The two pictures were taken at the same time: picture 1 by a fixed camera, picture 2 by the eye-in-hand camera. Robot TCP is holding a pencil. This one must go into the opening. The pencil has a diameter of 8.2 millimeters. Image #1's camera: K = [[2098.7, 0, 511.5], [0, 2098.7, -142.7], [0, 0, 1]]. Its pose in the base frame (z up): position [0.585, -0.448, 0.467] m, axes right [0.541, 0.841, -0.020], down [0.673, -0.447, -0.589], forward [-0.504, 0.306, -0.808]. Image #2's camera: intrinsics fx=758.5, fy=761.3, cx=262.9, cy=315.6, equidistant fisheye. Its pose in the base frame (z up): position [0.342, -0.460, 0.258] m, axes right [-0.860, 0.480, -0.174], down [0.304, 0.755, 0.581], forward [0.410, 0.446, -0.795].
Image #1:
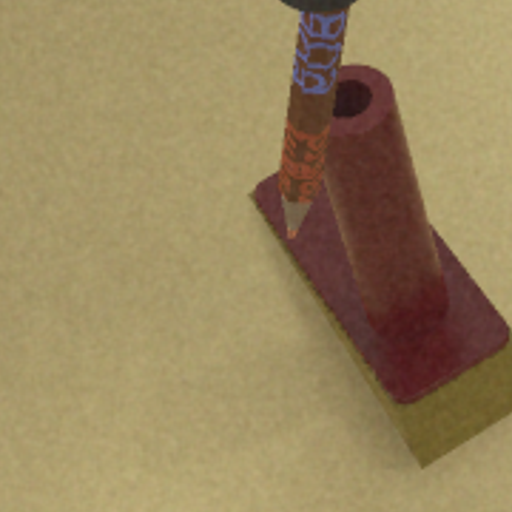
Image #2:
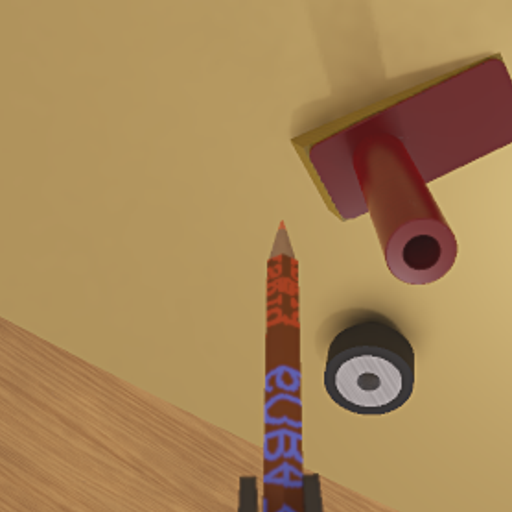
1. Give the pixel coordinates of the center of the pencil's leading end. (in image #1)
(291, 237)
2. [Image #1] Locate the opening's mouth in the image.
(347, 98)
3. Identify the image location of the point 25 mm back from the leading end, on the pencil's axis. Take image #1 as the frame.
(303, 158)
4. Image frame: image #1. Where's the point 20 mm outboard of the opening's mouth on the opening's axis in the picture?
(329, 35)
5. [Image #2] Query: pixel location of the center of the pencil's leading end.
(282, 221)
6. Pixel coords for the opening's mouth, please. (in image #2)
(421, 252)
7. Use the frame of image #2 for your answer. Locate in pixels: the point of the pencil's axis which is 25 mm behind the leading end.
(282, 294)
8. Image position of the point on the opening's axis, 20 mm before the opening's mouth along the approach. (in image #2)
(437, 289)
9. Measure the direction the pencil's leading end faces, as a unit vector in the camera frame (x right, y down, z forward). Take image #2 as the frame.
[0.01, -0.73, 0.68]
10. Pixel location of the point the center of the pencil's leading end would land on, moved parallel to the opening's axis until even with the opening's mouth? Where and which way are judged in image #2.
(281, 215)
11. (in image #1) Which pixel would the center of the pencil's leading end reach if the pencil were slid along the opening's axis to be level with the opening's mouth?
(295, 250)
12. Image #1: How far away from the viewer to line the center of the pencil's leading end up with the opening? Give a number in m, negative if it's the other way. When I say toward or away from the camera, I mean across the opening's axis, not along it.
0.0330
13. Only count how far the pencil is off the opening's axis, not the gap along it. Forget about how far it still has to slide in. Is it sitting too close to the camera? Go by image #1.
Yes
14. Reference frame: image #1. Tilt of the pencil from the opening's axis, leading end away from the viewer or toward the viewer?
Away
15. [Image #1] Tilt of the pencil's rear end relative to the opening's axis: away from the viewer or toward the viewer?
Toward
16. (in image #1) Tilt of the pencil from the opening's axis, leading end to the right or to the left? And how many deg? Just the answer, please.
16° left
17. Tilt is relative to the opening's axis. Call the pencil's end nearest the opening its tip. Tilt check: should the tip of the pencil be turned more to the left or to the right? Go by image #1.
right
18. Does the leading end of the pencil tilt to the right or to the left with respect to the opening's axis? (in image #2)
Right
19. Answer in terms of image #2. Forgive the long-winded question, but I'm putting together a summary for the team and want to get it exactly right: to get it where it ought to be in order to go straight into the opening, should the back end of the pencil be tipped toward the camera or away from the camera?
Toward
